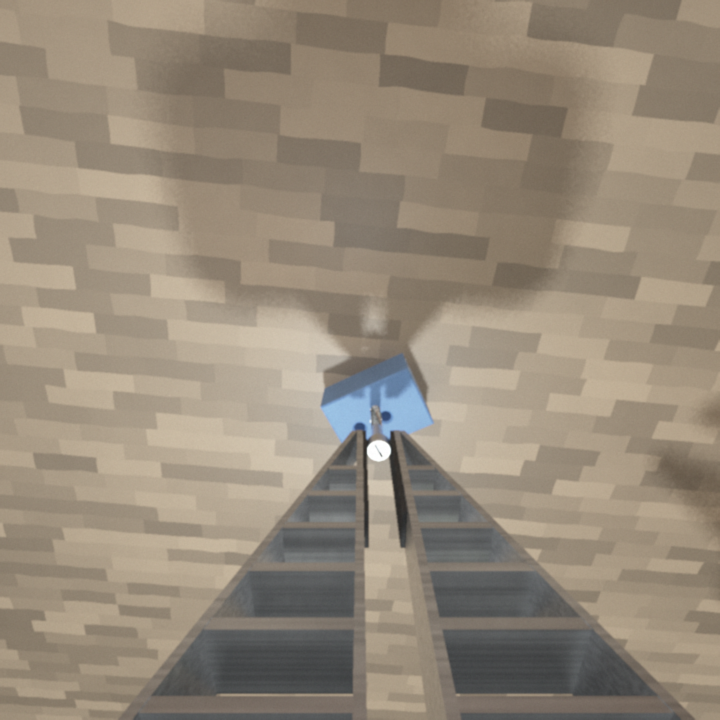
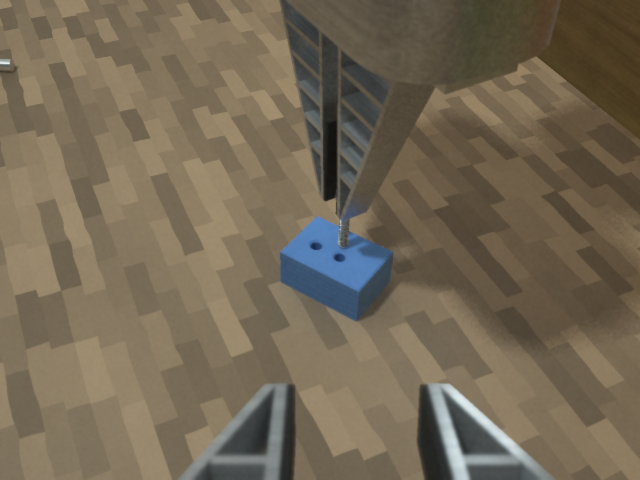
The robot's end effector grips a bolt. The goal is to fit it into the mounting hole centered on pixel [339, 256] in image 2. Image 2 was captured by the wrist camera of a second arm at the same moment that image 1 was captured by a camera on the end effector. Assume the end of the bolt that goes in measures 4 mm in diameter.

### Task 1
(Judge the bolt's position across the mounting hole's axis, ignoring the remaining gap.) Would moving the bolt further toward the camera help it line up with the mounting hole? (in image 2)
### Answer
Yes
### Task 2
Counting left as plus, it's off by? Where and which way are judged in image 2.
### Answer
-1 mm
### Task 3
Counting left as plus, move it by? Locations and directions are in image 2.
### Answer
1 mm
